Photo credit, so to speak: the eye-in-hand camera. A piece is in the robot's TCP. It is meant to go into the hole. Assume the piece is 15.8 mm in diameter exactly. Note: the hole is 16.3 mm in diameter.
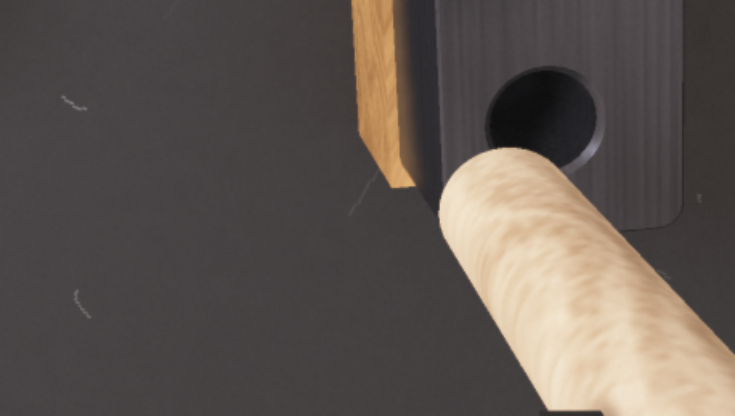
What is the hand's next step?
Shift the piece 19.4 mm right and 3.1 mm down in the image. Then guide it straight in.
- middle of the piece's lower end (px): (505, 210)
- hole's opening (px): (545, 123)
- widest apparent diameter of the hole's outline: 109 px
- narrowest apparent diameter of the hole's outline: 99 px
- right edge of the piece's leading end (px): (571, 211)
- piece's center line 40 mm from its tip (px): (626, 370)
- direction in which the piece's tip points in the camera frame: [0.04, -0.23, 0.97]
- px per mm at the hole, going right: 6.6
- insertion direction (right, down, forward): [0.02, -0.24, 0.97]
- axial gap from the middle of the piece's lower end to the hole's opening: 44.2 mm
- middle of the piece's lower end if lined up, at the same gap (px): (665, 236)
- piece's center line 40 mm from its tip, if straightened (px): (636, 373)
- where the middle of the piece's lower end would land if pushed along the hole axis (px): (419, 103)
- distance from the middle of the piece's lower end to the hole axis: 19.7 mm
